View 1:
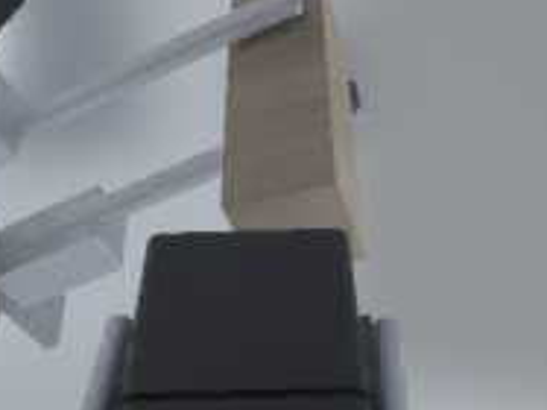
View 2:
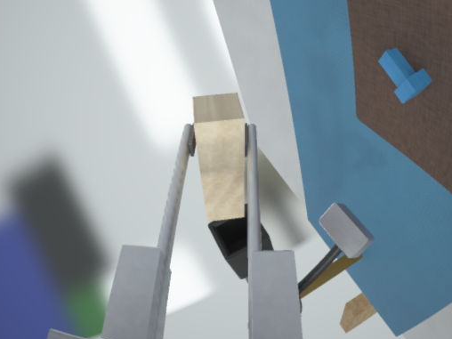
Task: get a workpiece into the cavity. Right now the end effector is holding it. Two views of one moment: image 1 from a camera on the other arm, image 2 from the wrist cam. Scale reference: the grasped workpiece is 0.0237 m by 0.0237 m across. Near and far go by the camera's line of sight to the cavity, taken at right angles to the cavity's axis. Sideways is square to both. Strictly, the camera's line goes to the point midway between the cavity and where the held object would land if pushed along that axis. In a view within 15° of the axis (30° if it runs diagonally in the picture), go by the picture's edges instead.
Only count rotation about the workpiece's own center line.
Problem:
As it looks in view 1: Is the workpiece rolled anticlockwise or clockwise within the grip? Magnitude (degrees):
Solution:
Clockwise, 10°

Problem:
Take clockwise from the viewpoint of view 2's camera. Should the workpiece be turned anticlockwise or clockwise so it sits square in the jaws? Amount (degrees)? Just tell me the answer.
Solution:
Clockwise, 10°

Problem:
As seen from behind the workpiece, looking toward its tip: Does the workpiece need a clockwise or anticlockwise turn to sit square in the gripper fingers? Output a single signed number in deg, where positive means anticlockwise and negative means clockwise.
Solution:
-10
